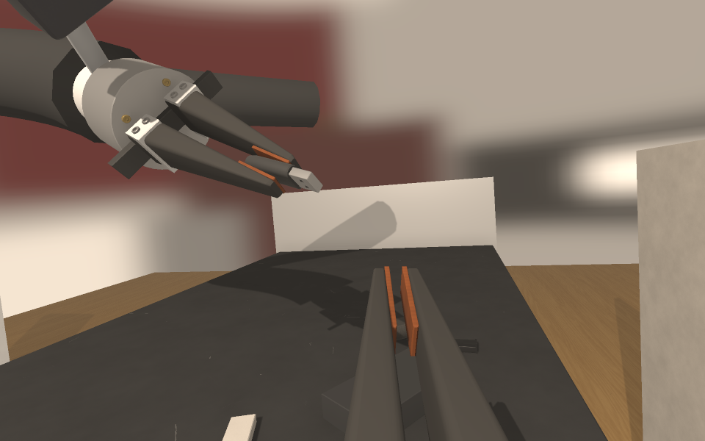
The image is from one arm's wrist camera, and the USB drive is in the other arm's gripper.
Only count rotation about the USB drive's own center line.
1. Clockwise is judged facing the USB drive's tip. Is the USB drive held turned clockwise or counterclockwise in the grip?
counterclockwise
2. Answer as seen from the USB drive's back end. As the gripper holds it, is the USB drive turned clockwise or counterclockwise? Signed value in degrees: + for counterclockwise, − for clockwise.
-6
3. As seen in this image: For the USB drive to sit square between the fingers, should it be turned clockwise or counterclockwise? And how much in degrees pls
clockwise, 6°
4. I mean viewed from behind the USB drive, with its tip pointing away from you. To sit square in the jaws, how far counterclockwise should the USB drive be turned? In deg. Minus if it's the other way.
6
